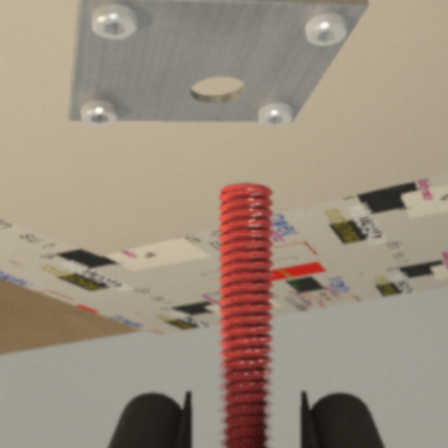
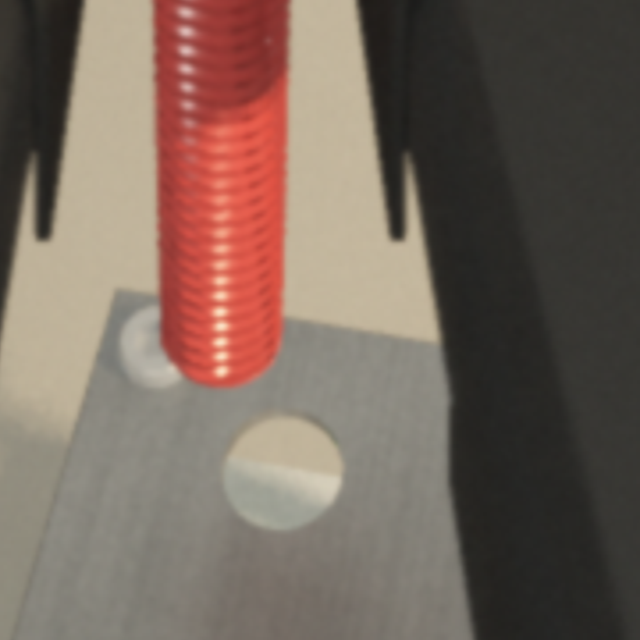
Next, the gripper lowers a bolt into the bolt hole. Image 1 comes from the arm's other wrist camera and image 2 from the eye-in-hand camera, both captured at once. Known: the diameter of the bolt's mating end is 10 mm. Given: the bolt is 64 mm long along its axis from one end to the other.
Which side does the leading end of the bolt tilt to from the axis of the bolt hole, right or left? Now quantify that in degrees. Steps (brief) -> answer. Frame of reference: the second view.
Leading end at [221, 335]
30 mm back along its center line: [221, 79]
If it were straight, that would be at [176, 108]
The difference has a component of 49.1 px right
At about 13.87 px/mm, that's 49.1 / 13.87 = 3.5 mm
Its back end leans asin(3.5 / 30) = 7° that way, so its leading end points left
=> Left, 7°
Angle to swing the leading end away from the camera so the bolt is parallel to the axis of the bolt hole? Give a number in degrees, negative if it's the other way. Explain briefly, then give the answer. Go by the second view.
Leading end at [221, 335]
30 mm back along its center line: [221, 79]
If it were straight, that would be at [176, 108]
The difference has a component of 21.7 px away from the camera
At about 11.72 px/mm, that's 21.7 / 11.72 = 1.9 mm
Its back end leans asin(1.9 / 30) = 4° that way, so its leading end points toward the camera
=> 4
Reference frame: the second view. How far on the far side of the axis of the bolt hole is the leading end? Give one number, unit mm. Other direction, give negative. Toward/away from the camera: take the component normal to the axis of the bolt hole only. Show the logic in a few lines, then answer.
The second view: leading end at [221, 335], bolt hole at [281, 467]
The first view: leading end at [245, 190], bolt hole at [218, 90]
Let g be the gap along the axis, d the offset away from the second view's camera, and s the offset to the right in the second view
s ≈ -2.9 mm
In the second view it looks 10.2 mm out along the axis: 0.46 g + 0.89 d + 0.01 s = 10.2
In the first view it looks 18.0 mm out along the axis: 0.89 g + 0.45 d + 0.07 s = 18.0
Solving: g = 19.8 mm, d = 1.2 mm
=> 1.2
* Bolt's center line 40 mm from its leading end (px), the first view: [245, 416]
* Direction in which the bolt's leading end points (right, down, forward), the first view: [0.00, -0.98, 0.20]
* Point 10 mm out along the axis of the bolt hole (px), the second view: [271, 406]
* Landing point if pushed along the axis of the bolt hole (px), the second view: [245, 460]
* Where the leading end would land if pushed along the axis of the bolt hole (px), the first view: [234, 90]
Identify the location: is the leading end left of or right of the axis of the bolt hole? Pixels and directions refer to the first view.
Right
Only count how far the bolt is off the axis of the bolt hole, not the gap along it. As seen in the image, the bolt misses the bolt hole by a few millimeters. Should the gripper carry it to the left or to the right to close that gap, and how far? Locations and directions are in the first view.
To the left, 3.1 mm
